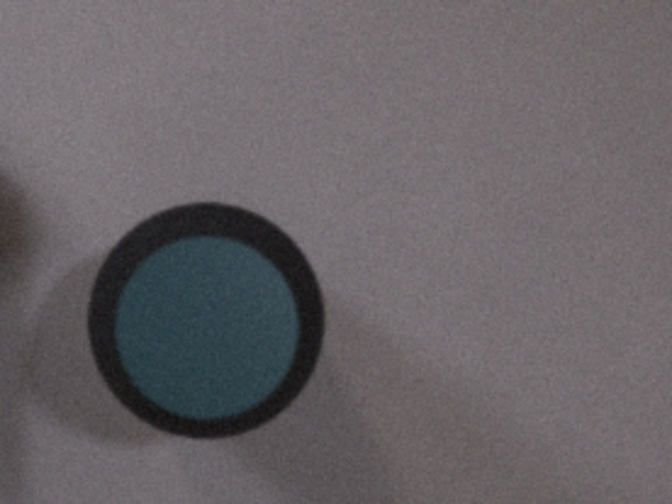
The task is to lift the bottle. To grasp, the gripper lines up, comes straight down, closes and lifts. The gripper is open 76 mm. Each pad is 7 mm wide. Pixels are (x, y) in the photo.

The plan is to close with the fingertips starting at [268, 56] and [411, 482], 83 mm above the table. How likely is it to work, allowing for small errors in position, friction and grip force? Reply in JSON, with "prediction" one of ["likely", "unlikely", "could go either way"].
{"prediction": "unlikely"}
